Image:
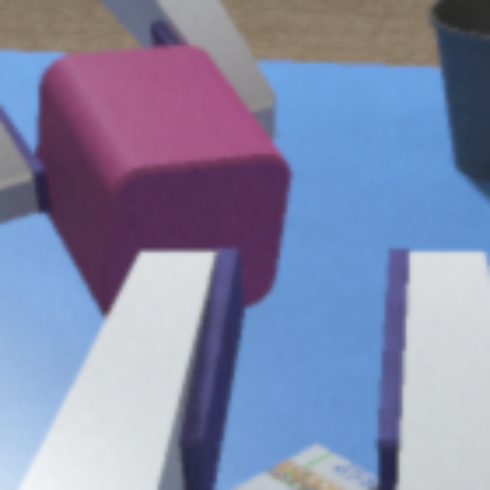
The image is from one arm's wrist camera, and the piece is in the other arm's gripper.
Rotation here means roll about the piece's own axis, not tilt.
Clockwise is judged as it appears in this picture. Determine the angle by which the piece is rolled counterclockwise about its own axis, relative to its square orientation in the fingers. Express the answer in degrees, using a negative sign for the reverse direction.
-10.6
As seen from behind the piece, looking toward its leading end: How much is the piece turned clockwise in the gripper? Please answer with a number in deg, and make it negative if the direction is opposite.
-10.6
